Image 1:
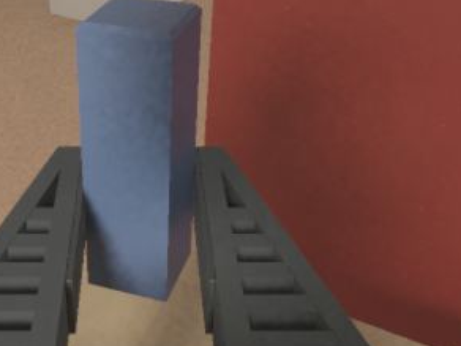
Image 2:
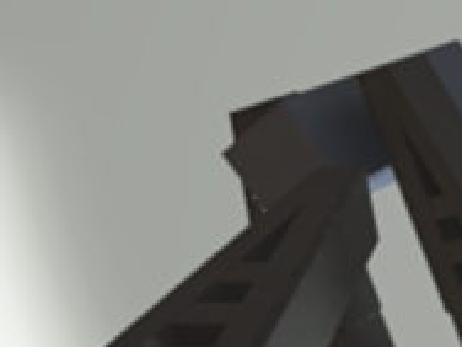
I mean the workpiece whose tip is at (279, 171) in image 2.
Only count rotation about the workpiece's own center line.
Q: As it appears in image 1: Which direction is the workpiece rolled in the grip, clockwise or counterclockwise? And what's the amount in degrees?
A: Clockwise, 20°
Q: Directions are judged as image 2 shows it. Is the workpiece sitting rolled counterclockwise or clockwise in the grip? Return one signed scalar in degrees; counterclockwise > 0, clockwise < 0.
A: 20
